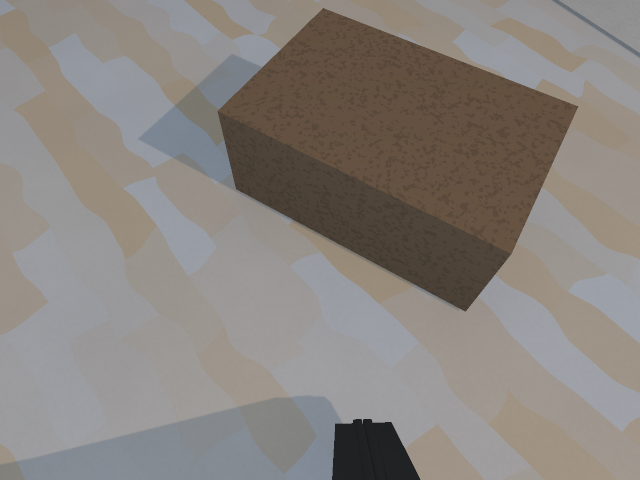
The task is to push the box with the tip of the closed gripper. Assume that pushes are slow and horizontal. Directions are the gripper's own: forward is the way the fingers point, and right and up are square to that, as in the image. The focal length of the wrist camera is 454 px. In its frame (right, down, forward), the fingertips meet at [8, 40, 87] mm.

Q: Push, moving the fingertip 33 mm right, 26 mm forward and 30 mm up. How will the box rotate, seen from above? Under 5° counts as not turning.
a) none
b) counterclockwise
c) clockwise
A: b
